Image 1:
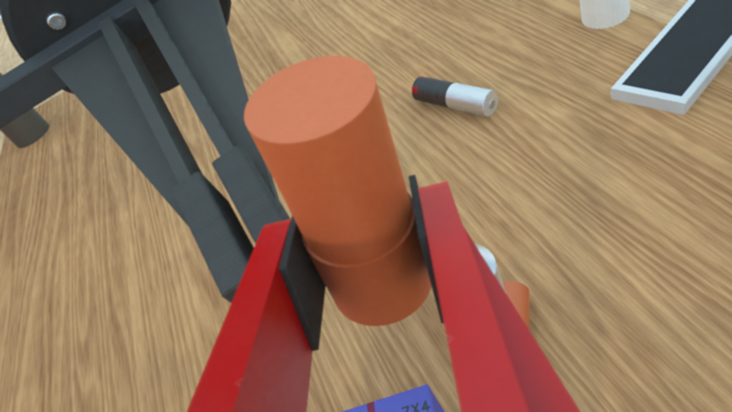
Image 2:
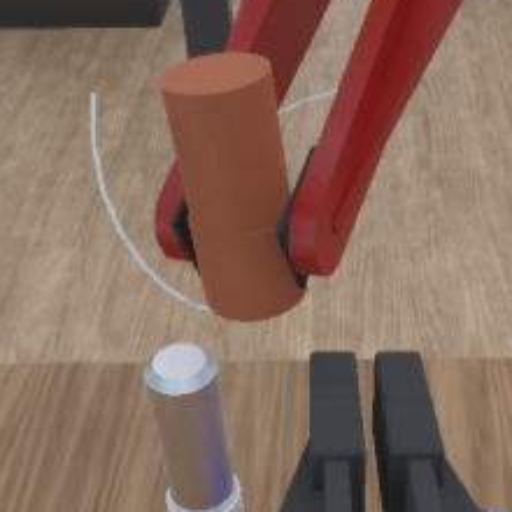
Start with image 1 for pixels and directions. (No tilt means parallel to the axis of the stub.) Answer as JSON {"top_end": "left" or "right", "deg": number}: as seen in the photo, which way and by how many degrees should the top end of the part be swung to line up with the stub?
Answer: {"top_end": "left", "deg": 6}
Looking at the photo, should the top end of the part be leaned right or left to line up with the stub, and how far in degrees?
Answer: Left, 6°
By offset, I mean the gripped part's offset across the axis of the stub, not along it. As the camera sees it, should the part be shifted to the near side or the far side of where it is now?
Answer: the far side
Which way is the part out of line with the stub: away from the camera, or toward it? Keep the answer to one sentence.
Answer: It is out of line toward the camera.
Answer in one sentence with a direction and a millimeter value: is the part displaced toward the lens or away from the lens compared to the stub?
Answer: It is displaced 6 mm toward the lens.
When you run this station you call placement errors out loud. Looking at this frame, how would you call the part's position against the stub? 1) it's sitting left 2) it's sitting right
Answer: 1
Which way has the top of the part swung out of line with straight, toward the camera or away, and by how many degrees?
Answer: Toward the camera, 4°
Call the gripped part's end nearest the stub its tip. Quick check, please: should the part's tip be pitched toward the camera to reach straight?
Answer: Yes
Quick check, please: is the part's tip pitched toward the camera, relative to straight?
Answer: No
